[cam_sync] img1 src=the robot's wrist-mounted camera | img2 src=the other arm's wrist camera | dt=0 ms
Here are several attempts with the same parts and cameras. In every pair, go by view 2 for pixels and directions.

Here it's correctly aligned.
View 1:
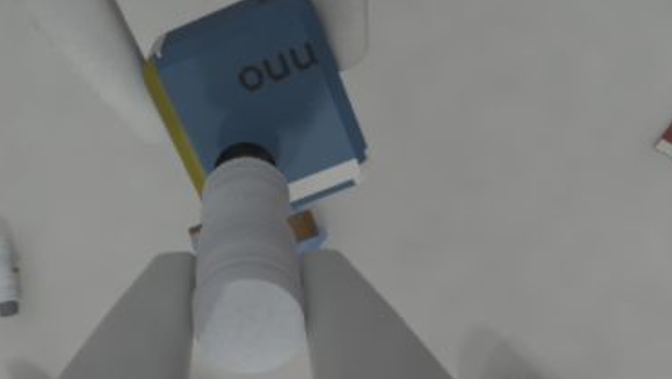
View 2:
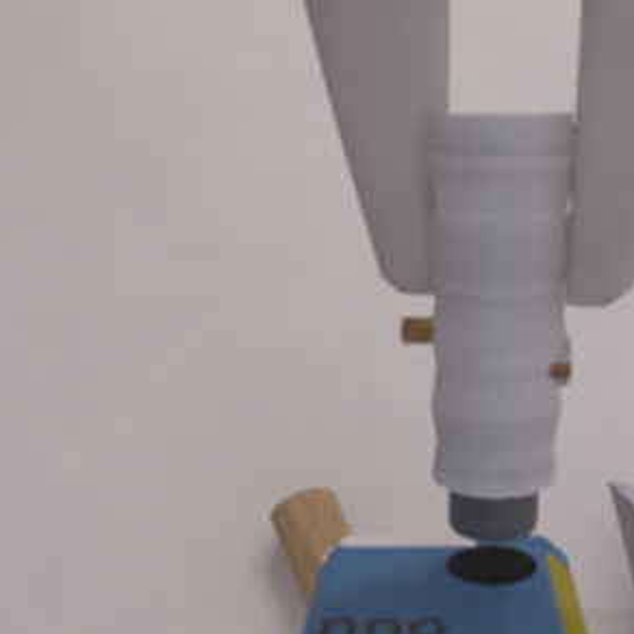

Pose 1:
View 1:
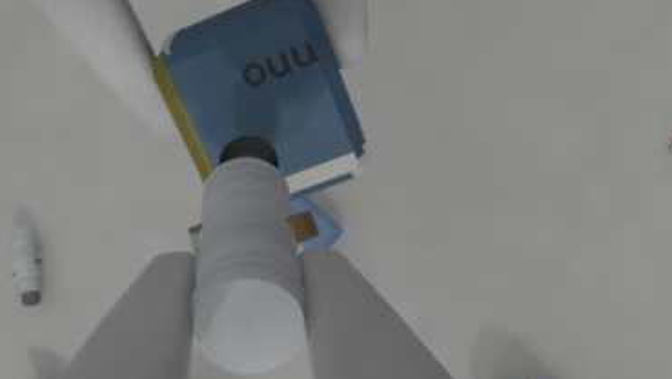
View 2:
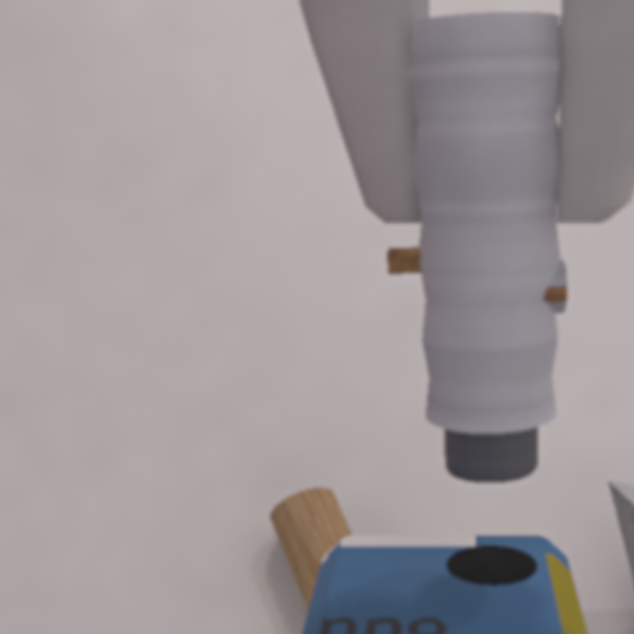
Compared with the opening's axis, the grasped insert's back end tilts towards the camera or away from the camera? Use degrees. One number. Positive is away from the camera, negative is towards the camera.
1
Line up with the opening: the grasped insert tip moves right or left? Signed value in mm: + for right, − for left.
0
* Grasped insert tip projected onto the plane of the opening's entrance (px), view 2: (489, 570)
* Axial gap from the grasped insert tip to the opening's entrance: 12 mm

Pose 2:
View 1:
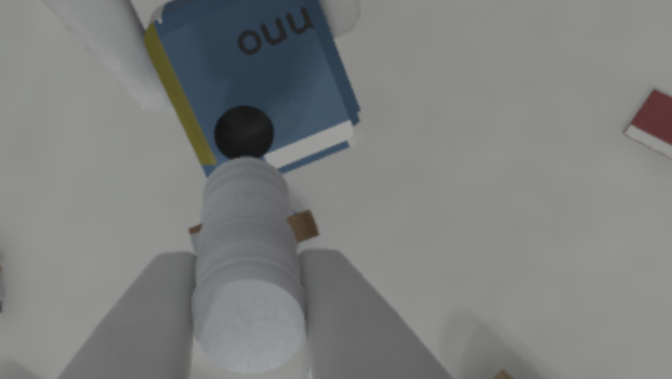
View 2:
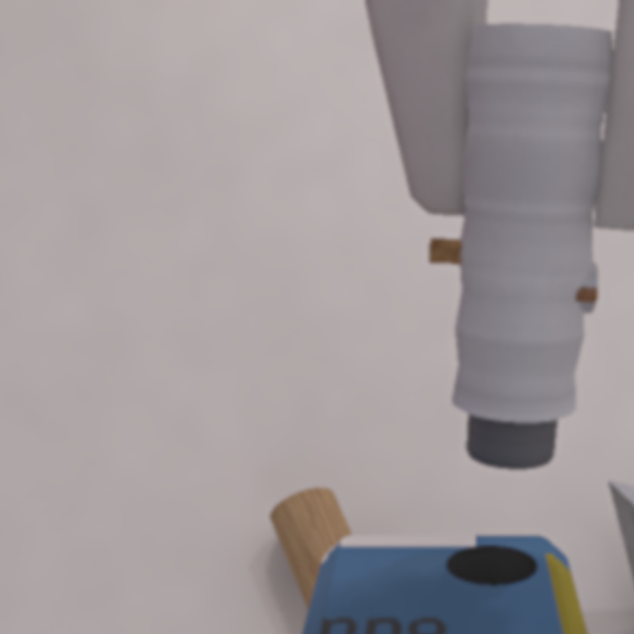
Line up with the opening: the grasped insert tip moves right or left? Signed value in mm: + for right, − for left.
-2
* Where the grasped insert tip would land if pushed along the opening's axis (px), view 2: (506, 550)
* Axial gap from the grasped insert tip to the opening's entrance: 12 mm

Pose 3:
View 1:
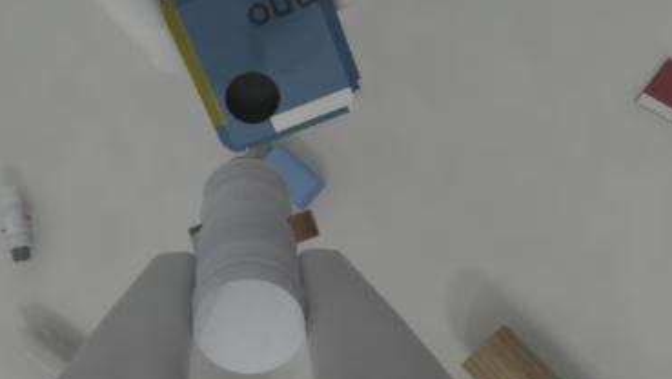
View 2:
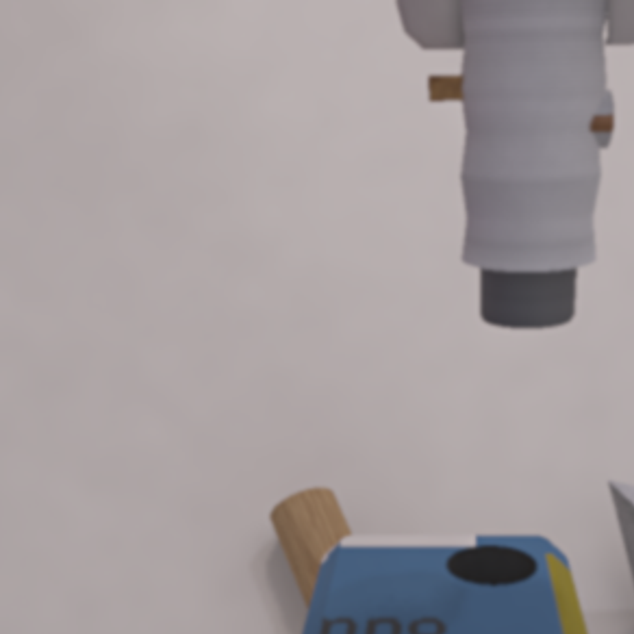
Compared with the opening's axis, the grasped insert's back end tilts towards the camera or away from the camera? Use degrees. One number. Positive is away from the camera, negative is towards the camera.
-2
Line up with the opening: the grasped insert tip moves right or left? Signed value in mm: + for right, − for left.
-3
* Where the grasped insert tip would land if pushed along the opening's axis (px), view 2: (517, 549)
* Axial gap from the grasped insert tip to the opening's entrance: 27 mm

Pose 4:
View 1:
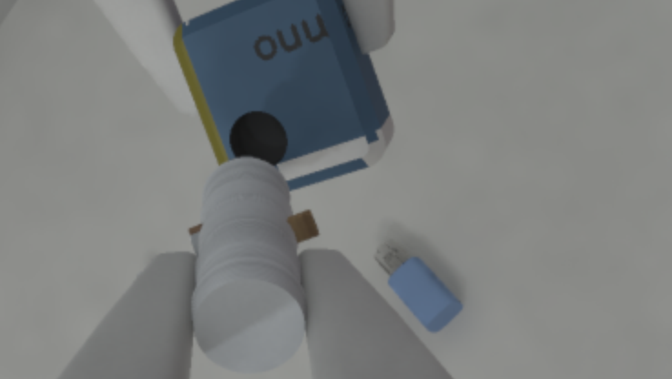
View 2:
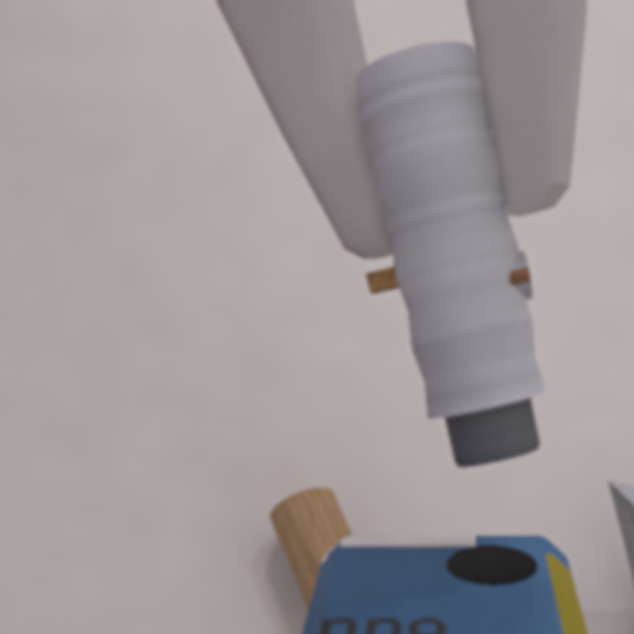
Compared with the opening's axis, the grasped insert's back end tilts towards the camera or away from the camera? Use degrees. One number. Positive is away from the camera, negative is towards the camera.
13
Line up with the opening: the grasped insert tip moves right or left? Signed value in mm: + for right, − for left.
0
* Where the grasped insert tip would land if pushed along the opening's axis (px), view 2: (495, 547)
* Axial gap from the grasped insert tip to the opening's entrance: 11 mm
